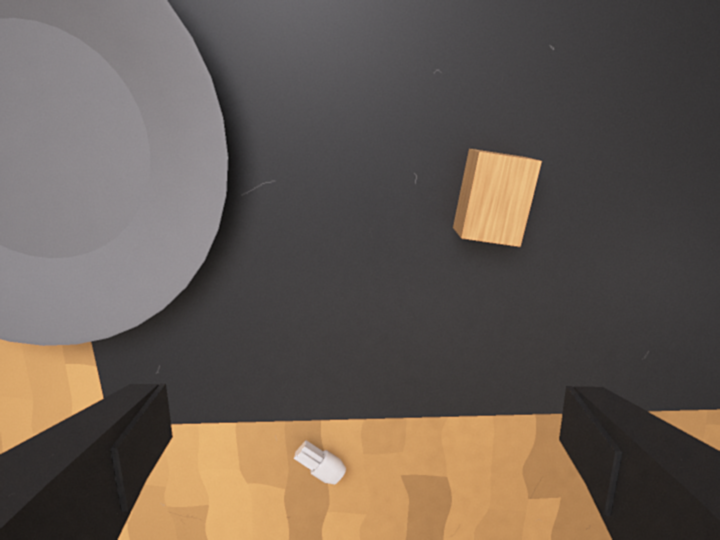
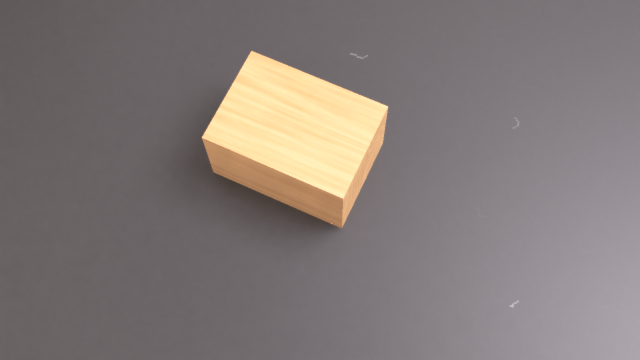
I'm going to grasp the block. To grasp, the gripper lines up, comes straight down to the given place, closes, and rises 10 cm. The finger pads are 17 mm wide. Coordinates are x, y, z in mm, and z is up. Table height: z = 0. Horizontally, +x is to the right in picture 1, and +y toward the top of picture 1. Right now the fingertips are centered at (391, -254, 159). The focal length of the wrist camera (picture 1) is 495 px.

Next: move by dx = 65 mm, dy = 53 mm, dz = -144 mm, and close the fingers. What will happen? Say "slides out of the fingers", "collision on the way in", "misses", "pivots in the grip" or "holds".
holds

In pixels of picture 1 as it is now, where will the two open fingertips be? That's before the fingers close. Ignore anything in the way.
(388, 165) and (595, 165)

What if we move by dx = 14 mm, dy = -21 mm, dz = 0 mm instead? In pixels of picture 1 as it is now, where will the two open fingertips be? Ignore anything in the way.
(225, 473) and (600, 476)

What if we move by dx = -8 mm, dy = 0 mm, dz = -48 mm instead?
(197, 335) and (489, 337)
